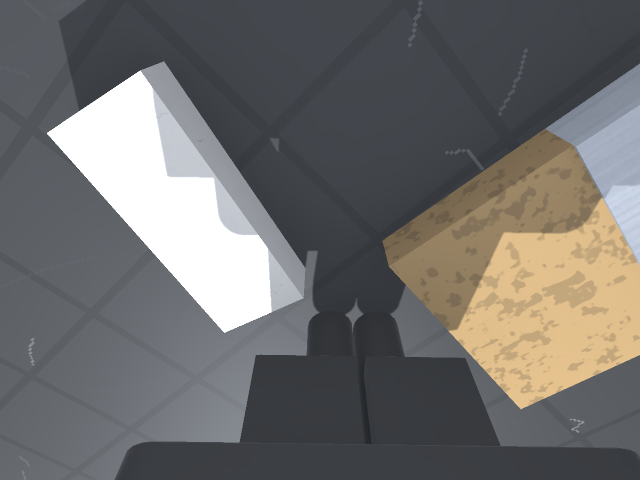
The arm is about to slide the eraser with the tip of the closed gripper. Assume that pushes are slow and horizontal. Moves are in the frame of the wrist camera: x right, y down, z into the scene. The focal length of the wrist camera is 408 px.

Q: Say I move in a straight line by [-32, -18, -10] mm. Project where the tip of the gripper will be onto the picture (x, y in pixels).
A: [231, 272]

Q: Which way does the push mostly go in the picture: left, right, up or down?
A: left

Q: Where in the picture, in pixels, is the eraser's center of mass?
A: [197, 211]

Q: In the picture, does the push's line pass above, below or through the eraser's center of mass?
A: Below it

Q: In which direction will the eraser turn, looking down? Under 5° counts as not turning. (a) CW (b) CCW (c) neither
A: a
